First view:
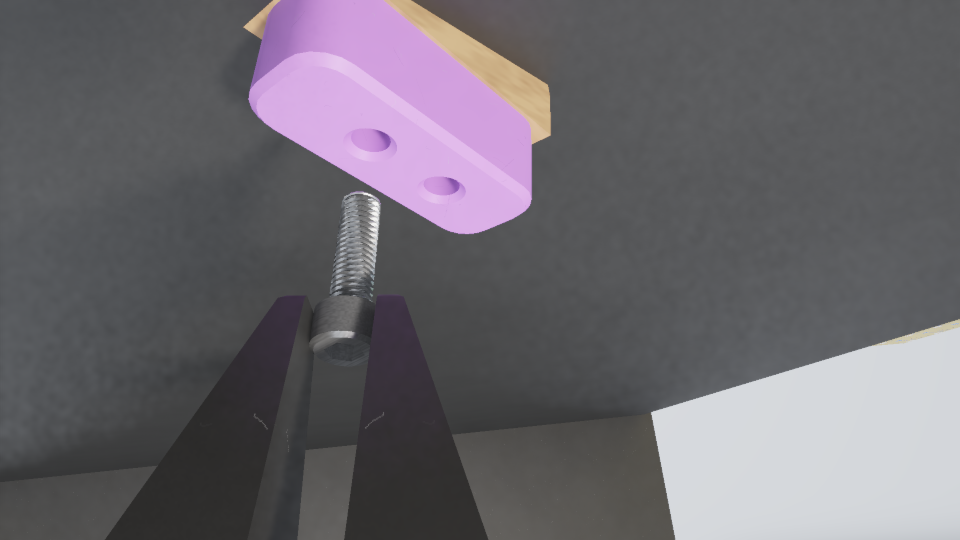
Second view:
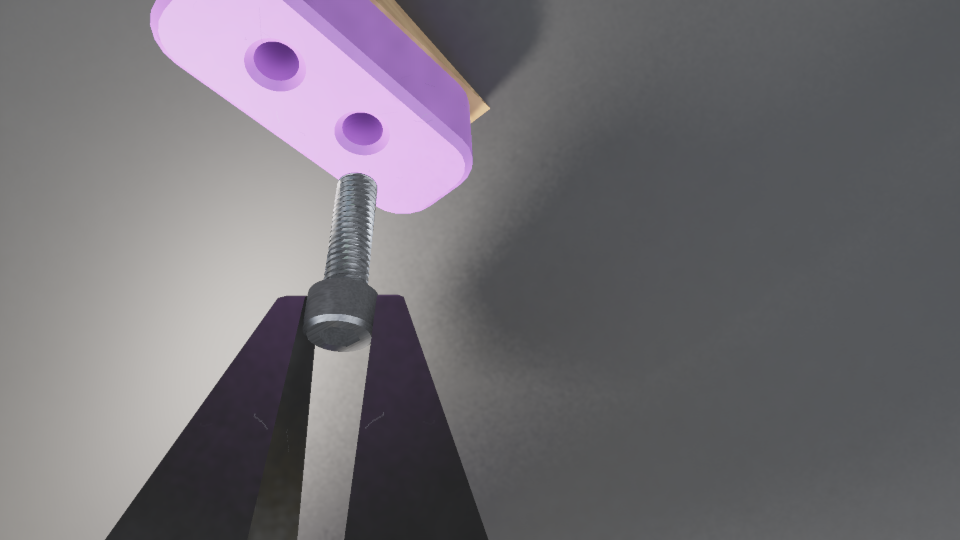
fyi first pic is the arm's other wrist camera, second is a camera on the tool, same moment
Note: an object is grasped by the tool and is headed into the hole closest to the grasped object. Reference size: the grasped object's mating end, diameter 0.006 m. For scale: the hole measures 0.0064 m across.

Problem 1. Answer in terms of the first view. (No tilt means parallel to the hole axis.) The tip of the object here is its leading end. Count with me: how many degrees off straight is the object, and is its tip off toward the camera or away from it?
8 degrees, away from the camera.
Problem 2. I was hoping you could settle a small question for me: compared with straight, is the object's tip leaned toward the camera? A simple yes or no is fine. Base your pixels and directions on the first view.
No
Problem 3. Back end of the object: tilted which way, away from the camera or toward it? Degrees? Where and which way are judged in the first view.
Toward the camera, 8°
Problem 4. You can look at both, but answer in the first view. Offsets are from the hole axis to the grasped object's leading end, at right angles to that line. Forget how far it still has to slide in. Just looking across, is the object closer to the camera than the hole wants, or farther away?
closer
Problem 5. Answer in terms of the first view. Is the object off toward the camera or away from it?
toward
